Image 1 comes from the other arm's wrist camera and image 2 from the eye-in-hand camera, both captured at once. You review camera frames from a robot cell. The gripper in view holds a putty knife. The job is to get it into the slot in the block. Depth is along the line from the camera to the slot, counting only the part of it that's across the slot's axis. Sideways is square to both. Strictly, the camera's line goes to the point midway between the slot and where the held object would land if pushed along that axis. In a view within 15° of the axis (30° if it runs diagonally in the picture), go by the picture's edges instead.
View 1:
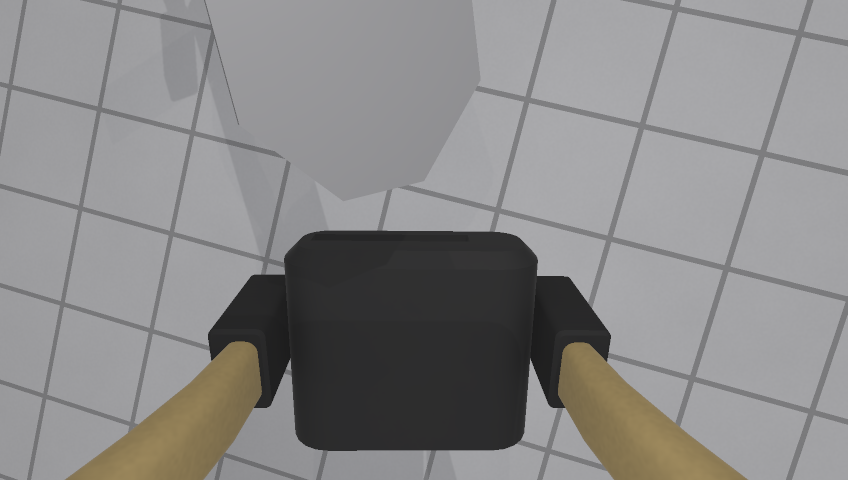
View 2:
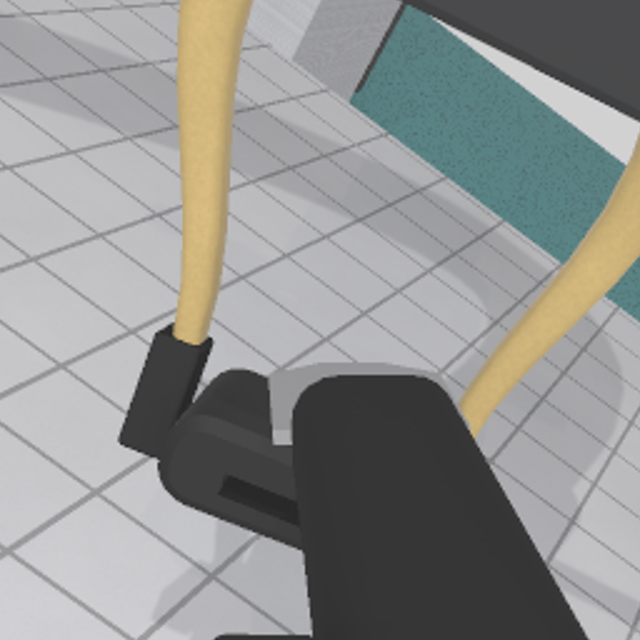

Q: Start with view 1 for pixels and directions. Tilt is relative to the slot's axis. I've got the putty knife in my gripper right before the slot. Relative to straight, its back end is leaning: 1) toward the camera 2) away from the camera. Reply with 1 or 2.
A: 1

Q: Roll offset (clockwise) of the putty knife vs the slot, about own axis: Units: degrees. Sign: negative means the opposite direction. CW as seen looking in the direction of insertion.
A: -22

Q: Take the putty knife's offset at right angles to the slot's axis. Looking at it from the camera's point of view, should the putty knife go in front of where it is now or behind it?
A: behind

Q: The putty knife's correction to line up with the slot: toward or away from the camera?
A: Away
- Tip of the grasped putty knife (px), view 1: (383, 190)
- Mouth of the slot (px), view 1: (391, 237)
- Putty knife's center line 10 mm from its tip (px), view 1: (362, 76)
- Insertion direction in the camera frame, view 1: [-0.01, 0.96, 0.28]
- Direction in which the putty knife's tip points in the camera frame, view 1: [0.15, 0.93, 0.34]
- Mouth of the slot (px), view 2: (296, 513)
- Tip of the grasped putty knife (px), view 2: (350, 365)
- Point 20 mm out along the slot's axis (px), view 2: (274, 564)
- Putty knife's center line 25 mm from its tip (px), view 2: (367, 416)
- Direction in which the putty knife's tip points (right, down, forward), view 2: [-0.22, -0.37, 0.90]
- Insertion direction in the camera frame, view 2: [-0.04, -0.38, 0.92]
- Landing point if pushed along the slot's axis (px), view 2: (359, 345)
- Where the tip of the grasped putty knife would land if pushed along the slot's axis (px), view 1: (384, 311)
